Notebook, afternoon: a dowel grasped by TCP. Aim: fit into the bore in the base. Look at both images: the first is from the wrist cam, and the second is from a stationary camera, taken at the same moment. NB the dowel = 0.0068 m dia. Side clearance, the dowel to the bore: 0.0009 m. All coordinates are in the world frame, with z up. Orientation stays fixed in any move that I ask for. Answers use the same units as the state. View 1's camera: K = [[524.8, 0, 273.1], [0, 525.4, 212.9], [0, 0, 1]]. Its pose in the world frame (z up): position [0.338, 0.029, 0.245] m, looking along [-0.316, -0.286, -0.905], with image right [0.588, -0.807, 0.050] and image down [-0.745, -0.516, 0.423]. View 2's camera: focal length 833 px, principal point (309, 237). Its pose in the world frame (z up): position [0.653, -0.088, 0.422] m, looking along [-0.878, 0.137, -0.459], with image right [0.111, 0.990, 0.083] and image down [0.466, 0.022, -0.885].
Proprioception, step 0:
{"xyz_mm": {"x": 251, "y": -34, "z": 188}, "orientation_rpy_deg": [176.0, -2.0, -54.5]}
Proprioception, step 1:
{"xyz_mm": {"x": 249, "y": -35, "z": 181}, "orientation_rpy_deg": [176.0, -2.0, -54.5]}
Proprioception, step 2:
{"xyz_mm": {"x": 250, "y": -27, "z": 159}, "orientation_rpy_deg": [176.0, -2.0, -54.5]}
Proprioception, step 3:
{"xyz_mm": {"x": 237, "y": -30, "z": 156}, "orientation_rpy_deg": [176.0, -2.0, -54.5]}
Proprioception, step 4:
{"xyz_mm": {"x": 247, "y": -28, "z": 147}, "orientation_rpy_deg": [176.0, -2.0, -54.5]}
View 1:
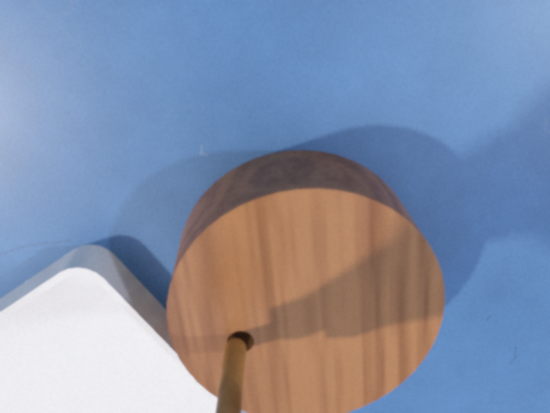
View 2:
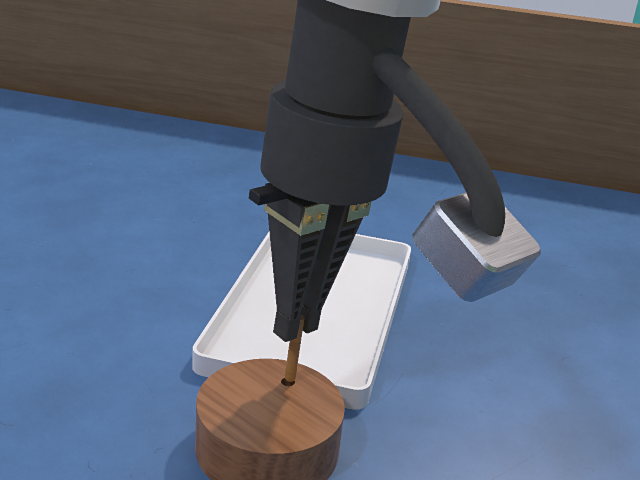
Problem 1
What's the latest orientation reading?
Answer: [176.0, -2.0, -54.5]
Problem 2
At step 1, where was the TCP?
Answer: {"x": 249, "y": -35, "z": 181}
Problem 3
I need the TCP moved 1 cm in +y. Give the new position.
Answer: {"x": 247, "y": -18, "z": 147}
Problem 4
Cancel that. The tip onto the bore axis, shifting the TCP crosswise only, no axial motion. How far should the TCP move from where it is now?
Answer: {"x": 1, "y": -1, "z": 0}
